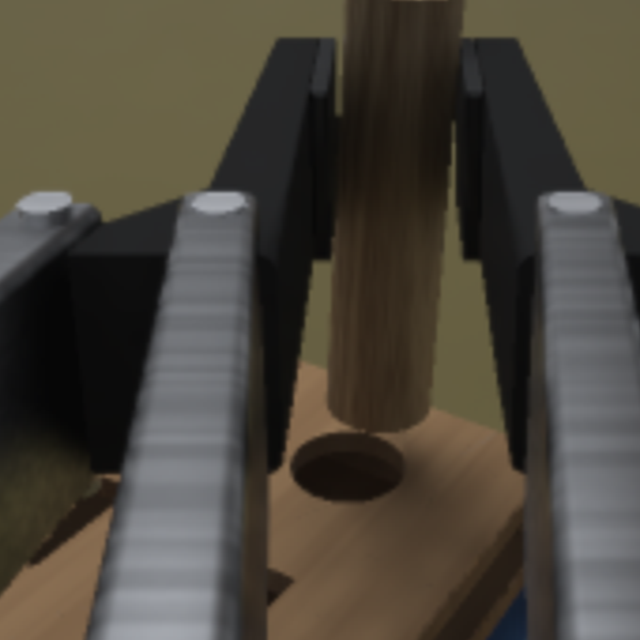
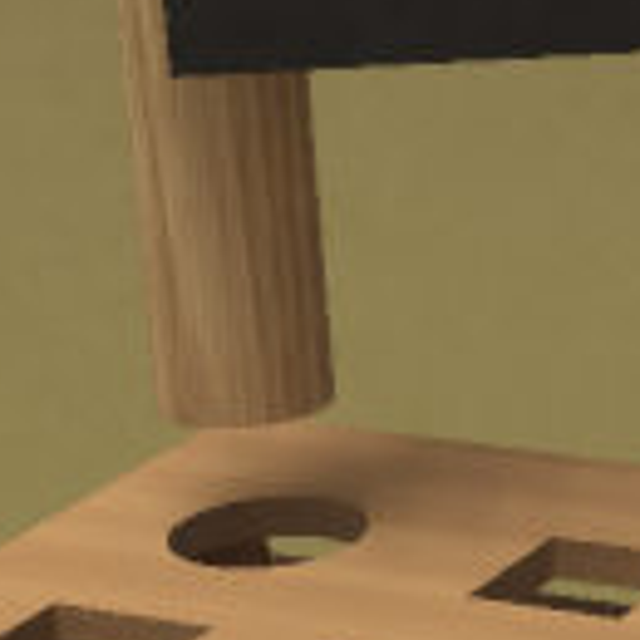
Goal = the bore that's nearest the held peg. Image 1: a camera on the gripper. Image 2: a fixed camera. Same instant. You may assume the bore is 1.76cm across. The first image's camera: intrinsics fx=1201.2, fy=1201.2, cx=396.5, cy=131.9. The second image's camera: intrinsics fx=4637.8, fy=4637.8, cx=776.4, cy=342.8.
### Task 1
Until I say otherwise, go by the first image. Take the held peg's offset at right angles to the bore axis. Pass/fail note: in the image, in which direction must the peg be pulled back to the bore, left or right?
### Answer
Left

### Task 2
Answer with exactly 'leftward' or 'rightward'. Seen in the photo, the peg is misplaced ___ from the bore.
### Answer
rightward

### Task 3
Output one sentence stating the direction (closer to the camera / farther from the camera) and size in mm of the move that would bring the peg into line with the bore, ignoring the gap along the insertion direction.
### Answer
Move it 1.2 mm closer to the camera.

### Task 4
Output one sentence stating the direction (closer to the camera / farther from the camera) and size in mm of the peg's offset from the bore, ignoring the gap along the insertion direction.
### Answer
The peg is 1.2 mm farther from the camera.

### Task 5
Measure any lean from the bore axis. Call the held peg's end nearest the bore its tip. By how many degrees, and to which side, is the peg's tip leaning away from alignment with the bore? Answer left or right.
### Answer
2 degrees, left

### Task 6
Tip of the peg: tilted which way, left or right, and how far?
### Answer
2° to the left
